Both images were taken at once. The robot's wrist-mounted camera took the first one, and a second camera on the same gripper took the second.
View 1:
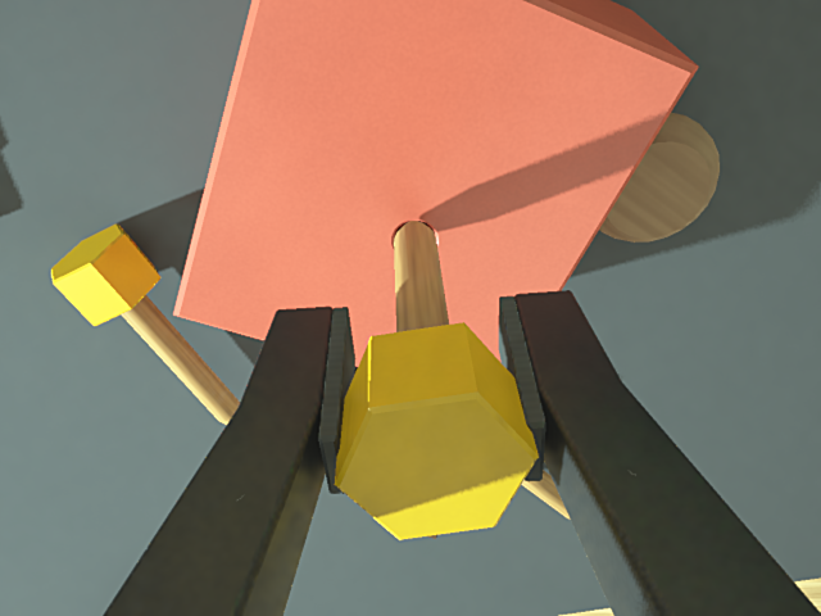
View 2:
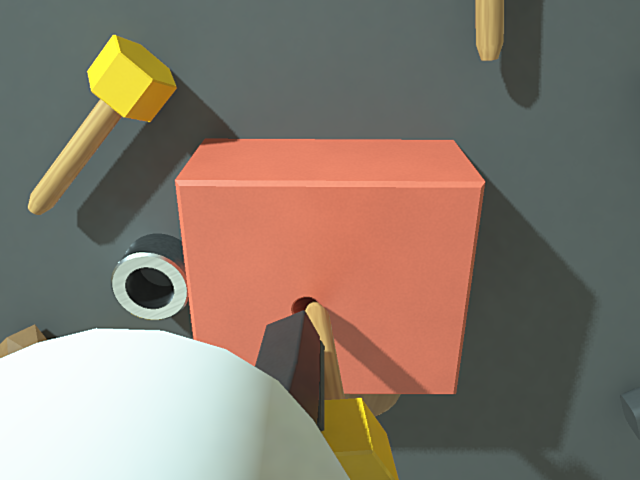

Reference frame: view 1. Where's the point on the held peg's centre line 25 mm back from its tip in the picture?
(420, 297)
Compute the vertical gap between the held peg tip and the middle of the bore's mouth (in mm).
1.7
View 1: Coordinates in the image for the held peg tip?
(414, 232)
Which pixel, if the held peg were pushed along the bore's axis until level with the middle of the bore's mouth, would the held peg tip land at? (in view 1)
(414, 228)
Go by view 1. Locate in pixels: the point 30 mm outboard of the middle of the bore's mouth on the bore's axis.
(420, 336)
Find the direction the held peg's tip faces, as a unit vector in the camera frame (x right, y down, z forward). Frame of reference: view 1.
[-0.04, -0.49, 0.87]
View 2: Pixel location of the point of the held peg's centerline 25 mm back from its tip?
(322, 362)
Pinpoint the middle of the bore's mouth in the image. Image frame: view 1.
(415, 240)
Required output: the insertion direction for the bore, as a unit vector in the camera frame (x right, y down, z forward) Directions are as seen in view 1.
[-0.03, -0.57, 0.82]
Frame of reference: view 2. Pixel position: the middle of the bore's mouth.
(306, 309)
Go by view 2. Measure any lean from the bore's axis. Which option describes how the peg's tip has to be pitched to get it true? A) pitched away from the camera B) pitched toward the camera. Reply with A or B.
B
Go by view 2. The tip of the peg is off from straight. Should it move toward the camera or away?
toward
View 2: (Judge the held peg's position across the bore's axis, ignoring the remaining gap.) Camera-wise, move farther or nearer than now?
Farther
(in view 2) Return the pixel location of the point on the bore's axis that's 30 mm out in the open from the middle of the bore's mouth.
(302, 377)
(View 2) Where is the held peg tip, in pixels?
(314, 309)
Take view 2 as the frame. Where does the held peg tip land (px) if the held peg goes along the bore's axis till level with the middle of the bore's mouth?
(314, 306)
